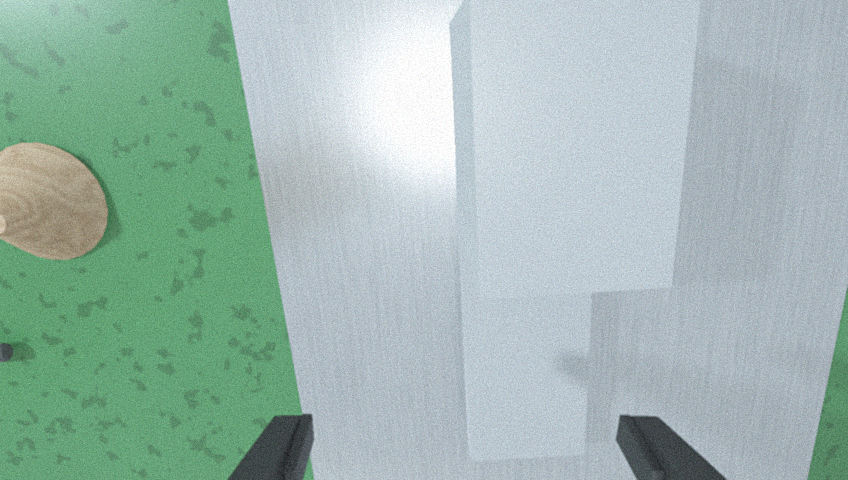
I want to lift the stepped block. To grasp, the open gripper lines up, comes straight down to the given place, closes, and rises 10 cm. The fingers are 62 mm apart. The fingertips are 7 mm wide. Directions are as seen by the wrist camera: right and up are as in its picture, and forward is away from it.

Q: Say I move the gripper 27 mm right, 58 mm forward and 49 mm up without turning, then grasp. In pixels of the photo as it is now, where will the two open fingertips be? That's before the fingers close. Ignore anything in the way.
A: (436, 203) and (630, 205)

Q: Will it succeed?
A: Yes
